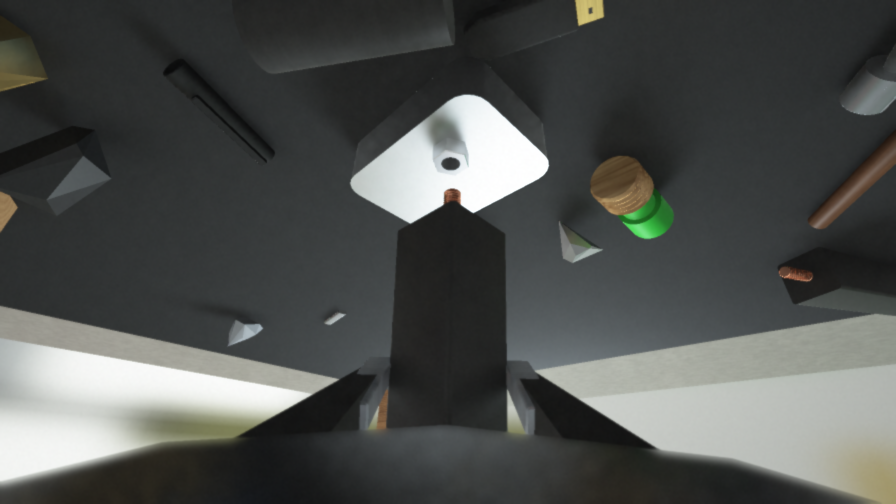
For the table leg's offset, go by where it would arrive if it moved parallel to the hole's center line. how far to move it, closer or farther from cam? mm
closer, 6.2 mm

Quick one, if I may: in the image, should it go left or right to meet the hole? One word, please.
left
